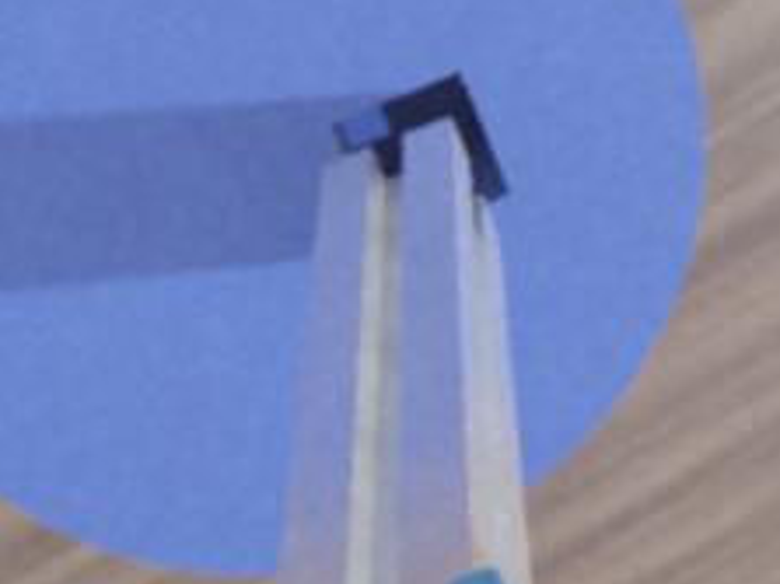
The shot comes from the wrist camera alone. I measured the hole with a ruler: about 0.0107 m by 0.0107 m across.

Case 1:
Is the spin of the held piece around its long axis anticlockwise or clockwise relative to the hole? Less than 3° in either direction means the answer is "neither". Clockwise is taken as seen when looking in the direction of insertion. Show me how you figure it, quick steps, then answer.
Across its tip, its midline runs from [348, 224] to [475, 178]
Matched to the hole, that would run from [349, 225] to [474, 177]
So it's rolled about 1° clockwise
So: neither
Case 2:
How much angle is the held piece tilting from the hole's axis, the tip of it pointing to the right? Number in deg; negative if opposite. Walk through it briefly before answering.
Tip at [411, 201]
50 mm back along its center line: [410, 477]
If it were straight, that would be at [492, 463]
The difference has a component of 82.1 px to the left
At about 17.88 px/mm, that's 82.1 / 17.88 = 4.6 mm
Its back end leans asin(4.6 / 50) = 5° that way, so its tip points to the right
So: 5
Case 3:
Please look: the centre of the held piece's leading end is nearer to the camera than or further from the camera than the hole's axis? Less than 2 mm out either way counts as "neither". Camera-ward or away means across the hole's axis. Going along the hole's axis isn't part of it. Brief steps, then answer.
Tip at [411, 201], hole at [421, 159]
Gap along the axis ≈ 7.6 mm
Pushed straight in, it lands at [402, 172]
Its miss has a component of 6.8 px further from the camera
Scale that way ≈ 12.49 px/mm
Offset = 6.8 / 12.49 = 0.5 mm
So: neither
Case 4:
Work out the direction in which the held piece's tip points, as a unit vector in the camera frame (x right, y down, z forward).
[0.02, -0.35, 0.94]
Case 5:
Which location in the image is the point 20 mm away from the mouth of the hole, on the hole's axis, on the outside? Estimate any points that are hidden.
[448, 239]
